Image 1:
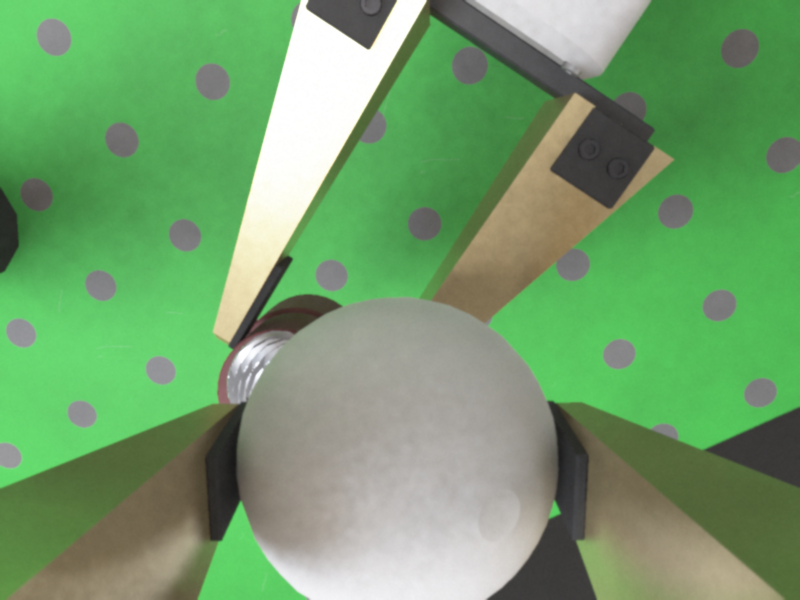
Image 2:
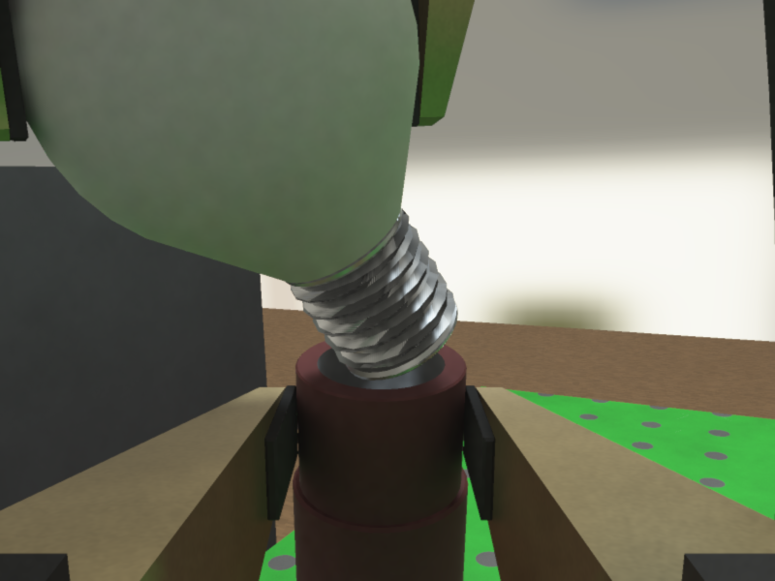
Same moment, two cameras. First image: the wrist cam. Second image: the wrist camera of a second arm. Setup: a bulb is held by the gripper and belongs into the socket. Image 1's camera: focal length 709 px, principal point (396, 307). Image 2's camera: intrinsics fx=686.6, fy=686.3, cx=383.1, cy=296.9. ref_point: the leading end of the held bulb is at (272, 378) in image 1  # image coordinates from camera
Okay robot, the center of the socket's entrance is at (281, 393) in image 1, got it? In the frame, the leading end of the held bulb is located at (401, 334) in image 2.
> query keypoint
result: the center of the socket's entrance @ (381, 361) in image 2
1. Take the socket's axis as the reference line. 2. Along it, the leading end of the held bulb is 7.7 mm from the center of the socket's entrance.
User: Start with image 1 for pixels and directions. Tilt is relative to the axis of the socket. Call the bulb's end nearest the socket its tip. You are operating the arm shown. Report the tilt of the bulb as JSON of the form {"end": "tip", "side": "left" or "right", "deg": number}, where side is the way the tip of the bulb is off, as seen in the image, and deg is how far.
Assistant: {"end": "tip", "side": "left", "deg": 32.6}
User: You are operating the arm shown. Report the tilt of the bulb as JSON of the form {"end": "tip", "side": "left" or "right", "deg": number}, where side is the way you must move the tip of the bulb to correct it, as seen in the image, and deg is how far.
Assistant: {"end": "tip", "side": "right", "deg": 32.6}
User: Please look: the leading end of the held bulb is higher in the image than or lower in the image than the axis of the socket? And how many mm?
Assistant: higher, 6.0 mm
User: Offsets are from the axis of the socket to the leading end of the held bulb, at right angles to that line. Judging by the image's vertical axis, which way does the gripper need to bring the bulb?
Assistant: Down
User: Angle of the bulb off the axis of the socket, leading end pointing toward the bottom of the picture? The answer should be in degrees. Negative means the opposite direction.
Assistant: -1.3
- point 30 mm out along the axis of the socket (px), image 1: (260, 428)
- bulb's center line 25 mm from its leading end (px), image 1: (315, 404)
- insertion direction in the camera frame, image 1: [0.00, -0.15, 0.99]
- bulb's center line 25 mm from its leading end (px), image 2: (339, 238)
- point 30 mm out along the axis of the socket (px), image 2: (382, 219)
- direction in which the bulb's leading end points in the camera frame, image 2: [0.46, 0.72, 0.51]
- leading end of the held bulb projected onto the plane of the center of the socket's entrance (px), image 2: (401, 370)
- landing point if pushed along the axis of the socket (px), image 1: (277, 371)
